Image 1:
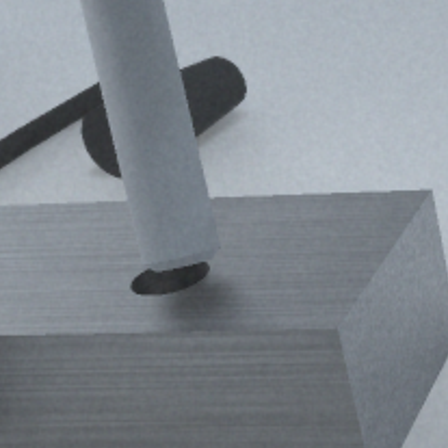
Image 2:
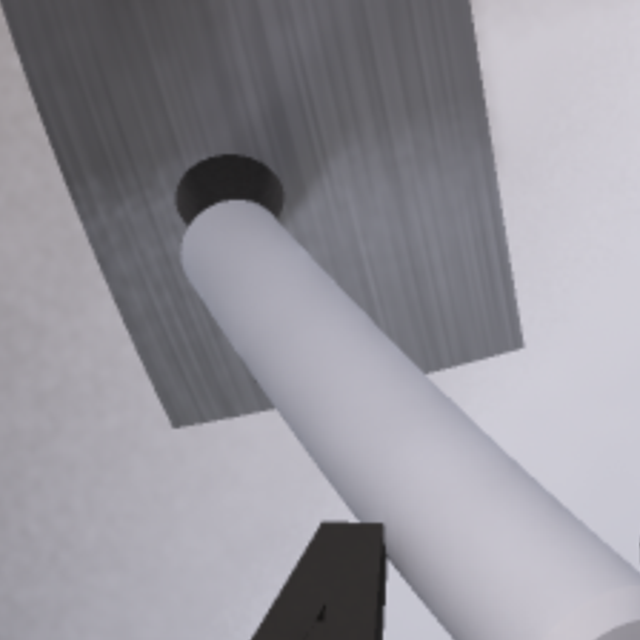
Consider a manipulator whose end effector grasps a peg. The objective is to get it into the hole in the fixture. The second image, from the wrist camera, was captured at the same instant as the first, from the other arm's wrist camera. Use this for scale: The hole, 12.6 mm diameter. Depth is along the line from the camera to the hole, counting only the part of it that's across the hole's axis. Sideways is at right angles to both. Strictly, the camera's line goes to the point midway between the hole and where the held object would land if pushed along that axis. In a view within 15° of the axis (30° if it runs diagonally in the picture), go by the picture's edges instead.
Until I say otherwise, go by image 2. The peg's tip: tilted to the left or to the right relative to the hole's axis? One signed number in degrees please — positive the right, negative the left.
-16
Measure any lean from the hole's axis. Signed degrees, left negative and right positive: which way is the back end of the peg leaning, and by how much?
+16°
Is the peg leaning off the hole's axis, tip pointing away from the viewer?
yes
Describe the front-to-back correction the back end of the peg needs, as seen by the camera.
Leaning away from the camera
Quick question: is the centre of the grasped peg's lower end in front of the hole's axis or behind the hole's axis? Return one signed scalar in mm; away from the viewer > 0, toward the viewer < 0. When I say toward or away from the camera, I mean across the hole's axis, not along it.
4.1
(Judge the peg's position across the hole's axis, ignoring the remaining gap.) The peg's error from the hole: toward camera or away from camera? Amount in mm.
Away from camera, 4.1 mm.
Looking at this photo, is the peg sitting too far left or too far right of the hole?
It's sitting too far left.
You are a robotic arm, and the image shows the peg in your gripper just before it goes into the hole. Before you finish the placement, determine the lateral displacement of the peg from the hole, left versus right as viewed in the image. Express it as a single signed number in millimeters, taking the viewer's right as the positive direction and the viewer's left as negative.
-0.6 mm
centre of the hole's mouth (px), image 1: (170, 276)
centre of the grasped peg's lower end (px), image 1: (184, 264)
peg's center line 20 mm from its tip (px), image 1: (156, 145)
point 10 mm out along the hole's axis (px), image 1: (155, 223)
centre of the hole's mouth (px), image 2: (229, 199)
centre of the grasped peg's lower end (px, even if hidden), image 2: (228, 243)
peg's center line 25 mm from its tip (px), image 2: (309, 346)
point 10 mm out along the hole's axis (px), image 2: (234, 253)
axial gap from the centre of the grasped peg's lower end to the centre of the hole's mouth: 3.0 mm
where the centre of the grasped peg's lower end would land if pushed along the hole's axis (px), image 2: (226, 228)
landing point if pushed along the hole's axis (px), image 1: (188, 280)
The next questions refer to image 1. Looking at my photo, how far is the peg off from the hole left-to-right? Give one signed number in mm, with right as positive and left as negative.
+2.6 mm
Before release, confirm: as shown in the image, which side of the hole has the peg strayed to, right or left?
Right
